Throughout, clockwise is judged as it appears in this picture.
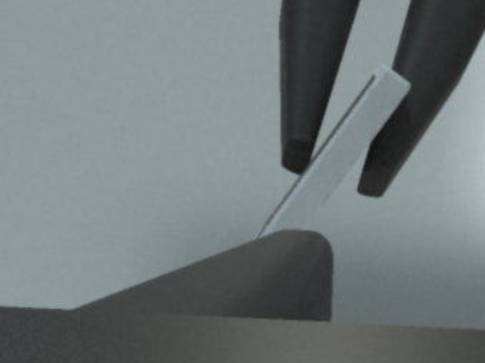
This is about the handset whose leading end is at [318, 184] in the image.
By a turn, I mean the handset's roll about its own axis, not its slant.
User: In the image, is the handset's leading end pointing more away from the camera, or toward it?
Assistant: Toward
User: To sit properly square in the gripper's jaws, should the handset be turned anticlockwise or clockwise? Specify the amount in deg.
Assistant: Anticlockwise, 19 deg
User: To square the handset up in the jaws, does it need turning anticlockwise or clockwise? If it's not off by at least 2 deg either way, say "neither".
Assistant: Anticlockwise
